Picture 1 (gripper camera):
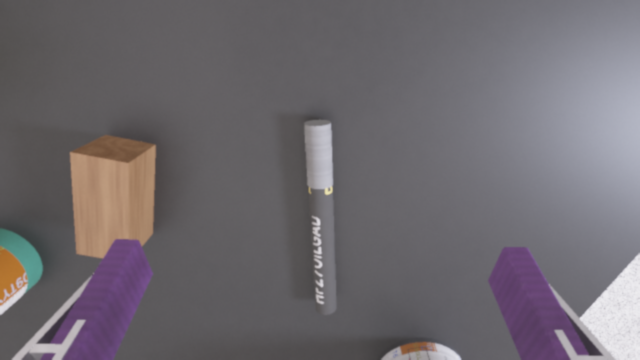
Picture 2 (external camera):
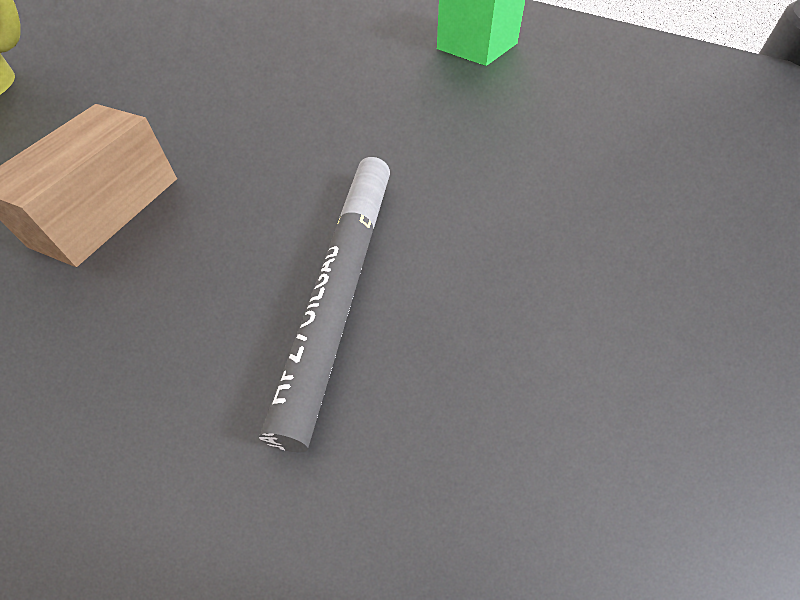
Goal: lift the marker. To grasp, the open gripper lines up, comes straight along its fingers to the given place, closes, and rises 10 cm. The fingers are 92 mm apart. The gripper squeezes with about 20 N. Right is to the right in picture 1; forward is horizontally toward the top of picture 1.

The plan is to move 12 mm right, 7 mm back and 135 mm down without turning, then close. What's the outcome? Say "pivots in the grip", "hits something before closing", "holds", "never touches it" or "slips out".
holds

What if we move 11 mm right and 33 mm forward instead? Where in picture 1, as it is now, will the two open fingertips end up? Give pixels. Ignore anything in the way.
(167, 137) and (566, 144)

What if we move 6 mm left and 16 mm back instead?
(136, 304) and (462, 311)

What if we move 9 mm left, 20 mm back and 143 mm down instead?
(237, 155) and (380, 157)
